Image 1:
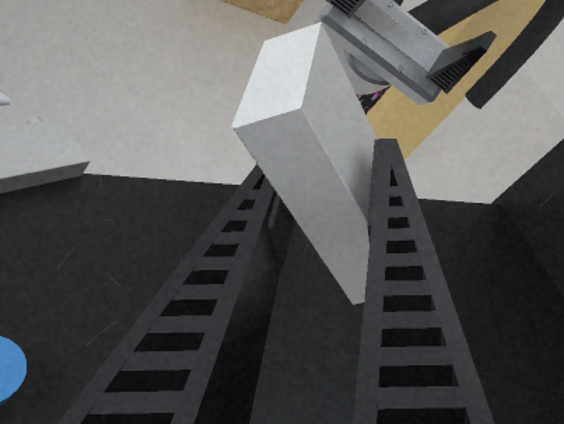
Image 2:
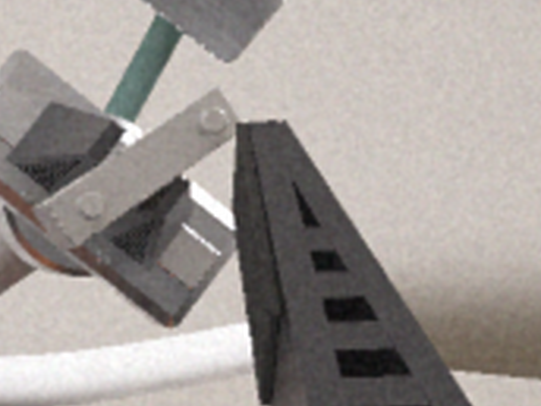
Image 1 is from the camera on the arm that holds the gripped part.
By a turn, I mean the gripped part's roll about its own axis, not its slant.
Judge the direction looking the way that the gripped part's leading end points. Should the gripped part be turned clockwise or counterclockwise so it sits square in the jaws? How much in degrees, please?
clockwise, 17 degrees
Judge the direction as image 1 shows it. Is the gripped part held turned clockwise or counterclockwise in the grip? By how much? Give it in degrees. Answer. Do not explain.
counterclockwise, 17 degrees
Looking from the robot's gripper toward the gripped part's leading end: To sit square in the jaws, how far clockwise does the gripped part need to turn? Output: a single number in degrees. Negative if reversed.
17
